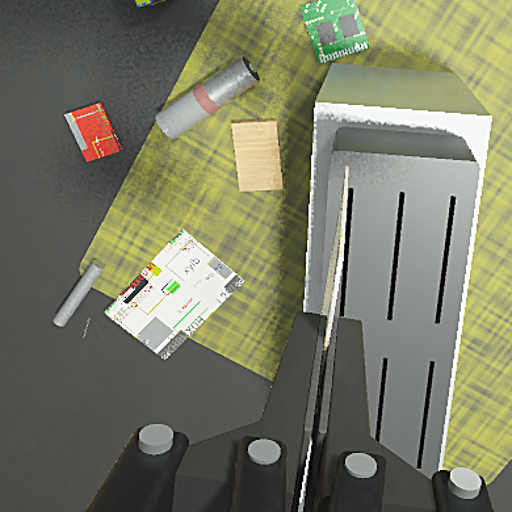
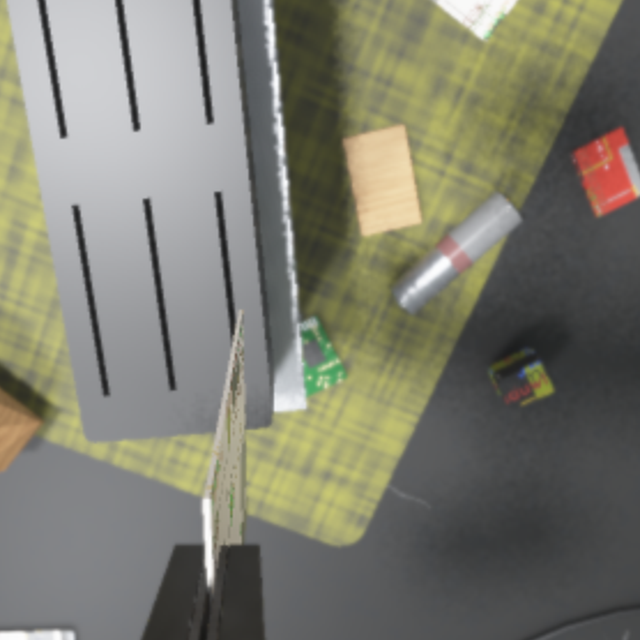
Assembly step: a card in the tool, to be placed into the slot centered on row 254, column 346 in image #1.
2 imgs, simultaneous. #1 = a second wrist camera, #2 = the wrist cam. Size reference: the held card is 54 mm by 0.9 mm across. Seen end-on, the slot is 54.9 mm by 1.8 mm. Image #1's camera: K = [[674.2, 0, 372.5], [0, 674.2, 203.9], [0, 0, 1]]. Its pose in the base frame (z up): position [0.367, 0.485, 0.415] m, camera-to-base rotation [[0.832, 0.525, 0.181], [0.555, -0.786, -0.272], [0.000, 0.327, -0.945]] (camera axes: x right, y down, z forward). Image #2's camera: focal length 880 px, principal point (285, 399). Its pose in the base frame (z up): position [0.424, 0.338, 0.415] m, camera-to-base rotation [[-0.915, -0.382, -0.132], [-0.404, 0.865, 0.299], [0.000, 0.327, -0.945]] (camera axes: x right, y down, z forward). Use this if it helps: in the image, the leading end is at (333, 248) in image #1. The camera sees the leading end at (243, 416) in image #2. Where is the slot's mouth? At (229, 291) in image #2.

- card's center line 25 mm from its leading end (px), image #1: (330, 275)
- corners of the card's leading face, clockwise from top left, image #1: (345, 170), (348, 170), (322, 321), (320, 320)
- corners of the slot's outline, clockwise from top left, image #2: (215, 194), (221, 194), (242, 382), (236, 382)
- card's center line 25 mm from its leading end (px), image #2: (237, 465)
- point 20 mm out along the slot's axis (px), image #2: (224, 308)
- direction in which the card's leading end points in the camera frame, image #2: [0.01, -0.40, 0.92]
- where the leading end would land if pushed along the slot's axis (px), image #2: (250, 363)
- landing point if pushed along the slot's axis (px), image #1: (340, 202)

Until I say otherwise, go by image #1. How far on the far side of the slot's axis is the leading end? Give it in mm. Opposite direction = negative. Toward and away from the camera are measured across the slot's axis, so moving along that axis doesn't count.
-21.2

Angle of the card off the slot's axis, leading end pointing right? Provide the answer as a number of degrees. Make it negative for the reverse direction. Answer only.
-1

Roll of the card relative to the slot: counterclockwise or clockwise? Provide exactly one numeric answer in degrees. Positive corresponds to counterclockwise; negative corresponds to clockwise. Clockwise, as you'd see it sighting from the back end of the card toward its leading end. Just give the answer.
-5

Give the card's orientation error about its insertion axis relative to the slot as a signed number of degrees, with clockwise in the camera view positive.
5°

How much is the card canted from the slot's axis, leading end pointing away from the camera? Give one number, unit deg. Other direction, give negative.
5

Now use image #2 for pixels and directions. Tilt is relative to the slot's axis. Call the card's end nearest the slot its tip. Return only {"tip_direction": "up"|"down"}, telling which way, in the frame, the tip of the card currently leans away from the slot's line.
{"tip_direction": "up"}

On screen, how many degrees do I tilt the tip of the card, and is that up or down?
5°, down
